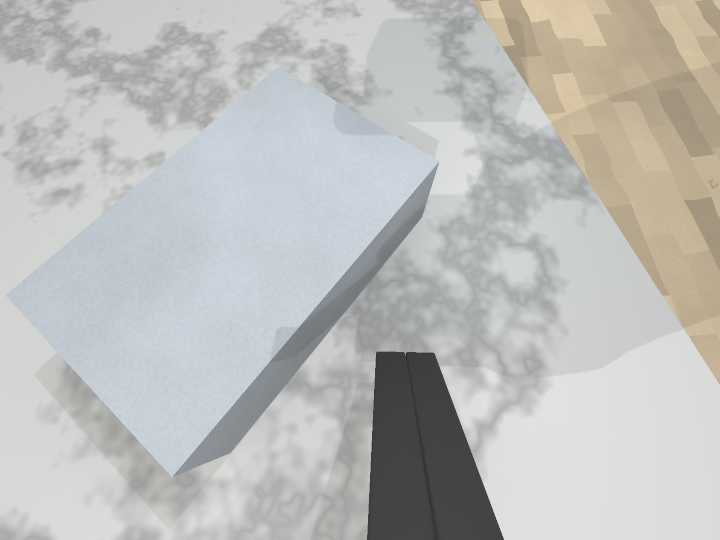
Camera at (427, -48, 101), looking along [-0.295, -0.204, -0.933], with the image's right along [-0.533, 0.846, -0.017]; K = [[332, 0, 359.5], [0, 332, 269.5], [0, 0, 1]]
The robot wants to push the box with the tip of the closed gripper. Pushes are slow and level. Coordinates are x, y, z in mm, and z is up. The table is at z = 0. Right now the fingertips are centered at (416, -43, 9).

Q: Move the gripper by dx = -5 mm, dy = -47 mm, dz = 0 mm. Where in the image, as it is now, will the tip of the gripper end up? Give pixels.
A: (274, 267)

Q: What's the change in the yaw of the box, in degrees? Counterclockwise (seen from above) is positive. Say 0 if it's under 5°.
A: 0
